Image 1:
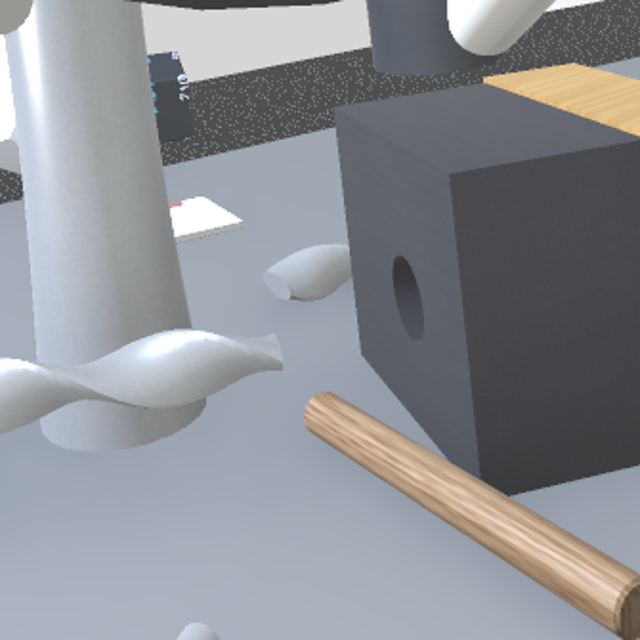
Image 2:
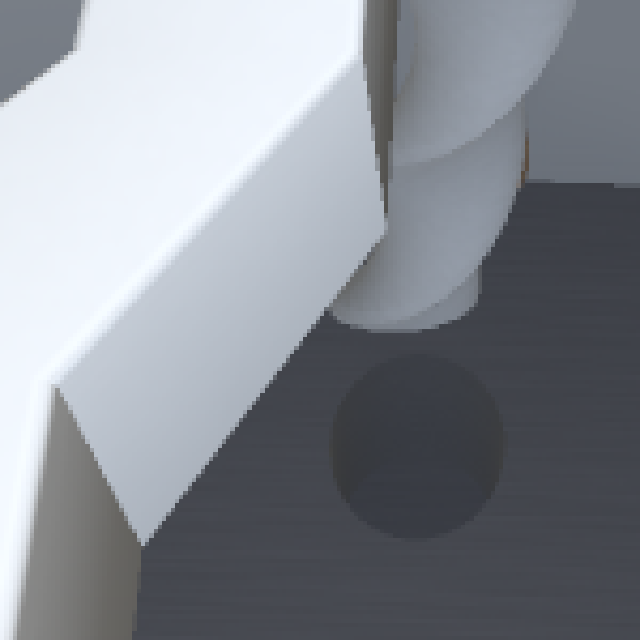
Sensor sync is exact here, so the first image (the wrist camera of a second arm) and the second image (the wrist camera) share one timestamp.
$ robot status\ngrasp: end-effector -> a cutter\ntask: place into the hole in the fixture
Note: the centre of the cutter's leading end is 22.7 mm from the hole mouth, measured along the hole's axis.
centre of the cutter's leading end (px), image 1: (277, 351)
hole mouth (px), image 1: (407, 298)
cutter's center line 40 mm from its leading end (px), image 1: (21, 392)
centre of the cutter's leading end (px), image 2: (402, 296)
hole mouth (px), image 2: (417, 444)
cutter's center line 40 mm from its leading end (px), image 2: (454, 68)
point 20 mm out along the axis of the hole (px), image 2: (417, 363)
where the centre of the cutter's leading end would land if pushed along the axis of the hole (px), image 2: (404, 393)
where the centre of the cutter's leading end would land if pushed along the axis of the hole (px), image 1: (413, 324)
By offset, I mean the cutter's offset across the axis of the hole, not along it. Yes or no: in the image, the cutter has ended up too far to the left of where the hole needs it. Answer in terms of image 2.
Yes
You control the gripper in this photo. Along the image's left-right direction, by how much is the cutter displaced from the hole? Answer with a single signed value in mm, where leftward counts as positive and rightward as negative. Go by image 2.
+1.0 mm
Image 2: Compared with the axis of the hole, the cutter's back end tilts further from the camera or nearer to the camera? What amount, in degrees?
nearer, 1°
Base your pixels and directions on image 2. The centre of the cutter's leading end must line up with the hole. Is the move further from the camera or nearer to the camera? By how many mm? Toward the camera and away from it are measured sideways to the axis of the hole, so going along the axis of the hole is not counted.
nearer, 4.0 mm
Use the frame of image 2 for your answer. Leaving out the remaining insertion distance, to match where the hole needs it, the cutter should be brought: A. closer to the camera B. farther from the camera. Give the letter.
A
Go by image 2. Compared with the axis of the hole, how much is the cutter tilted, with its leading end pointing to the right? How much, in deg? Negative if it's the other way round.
-5
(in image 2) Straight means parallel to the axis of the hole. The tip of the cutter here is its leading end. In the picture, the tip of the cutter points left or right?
left
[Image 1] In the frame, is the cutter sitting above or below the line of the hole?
Below
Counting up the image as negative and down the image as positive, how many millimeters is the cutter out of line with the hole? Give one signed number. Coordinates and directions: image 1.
+4.1 mm
